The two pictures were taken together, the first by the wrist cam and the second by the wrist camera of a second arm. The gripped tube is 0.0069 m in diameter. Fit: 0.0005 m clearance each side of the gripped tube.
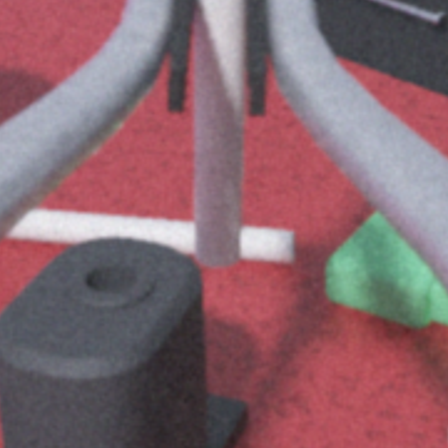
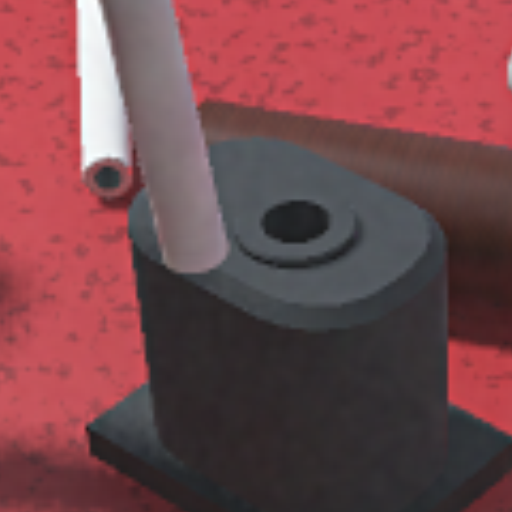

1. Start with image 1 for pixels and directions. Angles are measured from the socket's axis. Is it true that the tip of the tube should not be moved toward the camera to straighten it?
No
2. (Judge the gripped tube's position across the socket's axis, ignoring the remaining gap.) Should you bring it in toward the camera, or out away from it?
Out away from it
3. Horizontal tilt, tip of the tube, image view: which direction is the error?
Left
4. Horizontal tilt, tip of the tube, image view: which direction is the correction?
Right
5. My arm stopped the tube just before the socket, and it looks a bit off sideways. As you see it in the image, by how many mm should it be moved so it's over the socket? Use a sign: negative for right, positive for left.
+16.4 mm
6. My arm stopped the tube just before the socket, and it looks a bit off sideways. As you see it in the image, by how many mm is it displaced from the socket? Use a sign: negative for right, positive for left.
-16.4 mm
